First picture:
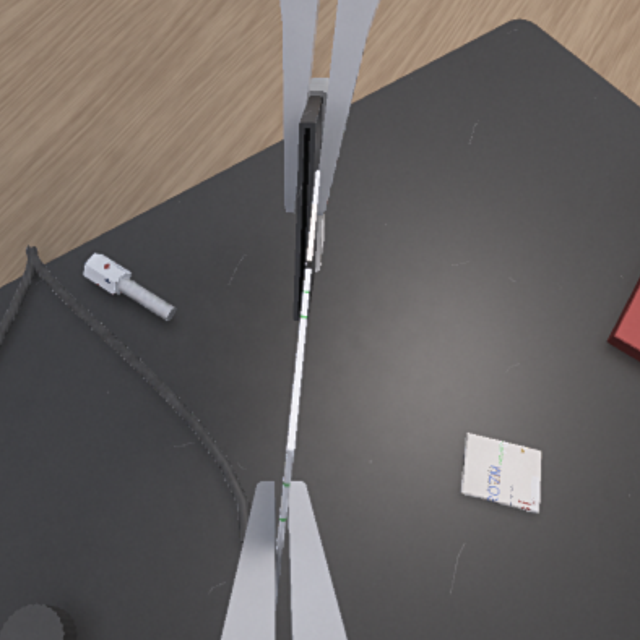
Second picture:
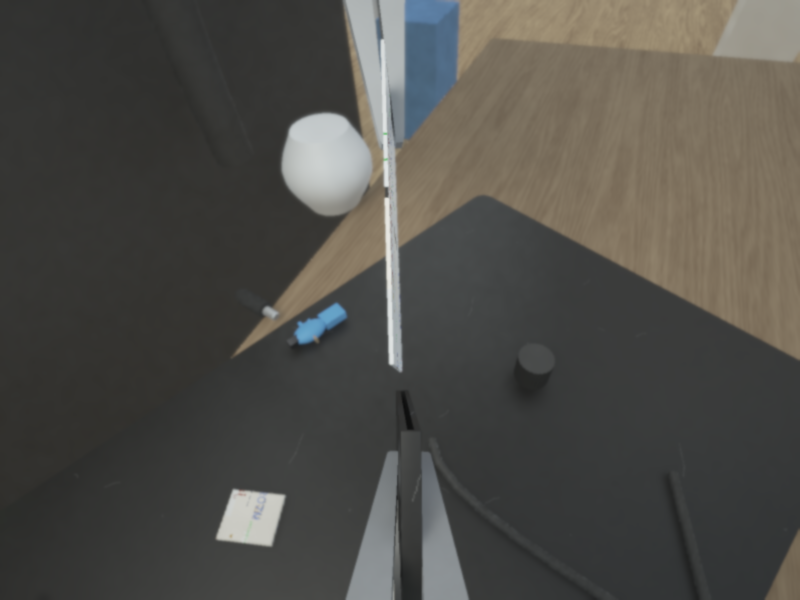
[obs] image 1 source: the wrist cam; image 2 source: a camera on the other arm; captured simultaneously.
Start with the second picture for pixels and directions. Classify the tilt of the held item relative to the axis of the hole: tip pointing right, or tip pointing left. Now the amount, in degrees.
right, 1°
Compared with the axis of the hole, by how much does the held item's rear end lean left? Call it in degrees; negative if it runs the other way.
1
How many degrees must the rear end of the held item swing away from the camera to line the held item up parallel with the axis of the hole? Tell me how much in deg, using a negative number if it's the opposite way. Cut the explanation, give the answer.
-8
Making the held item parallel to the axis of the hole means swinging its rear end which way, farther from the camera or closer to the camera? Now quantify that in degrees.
closer, 8°
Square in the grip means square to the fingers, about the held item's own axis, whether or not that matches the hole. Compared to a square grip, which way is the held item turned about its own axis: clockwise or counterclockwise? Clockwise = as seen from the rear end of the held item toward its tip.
clockwise
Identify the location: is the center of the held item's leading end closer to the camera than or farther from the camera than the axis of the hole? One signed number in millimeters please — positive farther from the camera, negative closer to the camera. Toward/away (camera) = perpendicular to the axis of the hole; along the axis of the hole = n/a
6.5
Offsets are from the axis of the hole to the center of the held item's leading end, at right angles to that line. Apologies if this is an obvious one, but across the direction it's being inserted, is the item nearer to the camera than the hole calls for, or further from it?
further
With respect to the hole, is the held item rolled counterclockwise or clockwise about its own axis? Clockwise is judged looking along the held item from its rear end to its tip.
clockwise
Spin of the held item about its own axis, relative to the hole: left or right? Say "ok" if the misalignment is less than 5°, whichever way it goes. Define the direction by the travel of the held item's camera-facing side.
ok
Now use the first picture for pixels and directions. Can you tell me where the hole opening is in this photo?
(303,227)
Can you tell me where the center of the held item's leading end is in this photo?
(308,264)
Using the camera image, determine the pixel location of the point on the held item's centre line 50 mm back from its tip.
(294,402)
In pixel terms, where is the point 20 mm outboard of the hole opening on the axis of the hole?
(297,258)
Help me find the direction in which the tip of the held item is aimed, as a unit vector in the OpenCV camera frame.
[0.11, -0.49, 0.86]
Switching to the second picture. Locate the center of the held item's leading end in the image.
(397,369)
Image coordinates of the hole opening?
(405,405)
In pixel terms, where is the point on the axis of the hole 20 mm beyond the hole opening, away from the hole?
(404,331)
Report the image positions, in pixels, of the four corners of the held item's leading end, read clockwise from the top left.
(389,365), (393,364), (402,372), (399,372)
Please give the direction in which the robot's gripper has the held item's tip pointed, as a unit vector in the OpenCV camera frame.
[0.03, 0.98, -0.20]
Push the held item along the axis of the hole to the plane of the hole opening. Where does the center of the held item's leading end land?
(397,401)
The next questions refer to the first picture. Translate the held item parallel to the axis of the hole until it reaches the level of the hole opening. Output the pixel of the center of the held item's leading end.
(310,250)
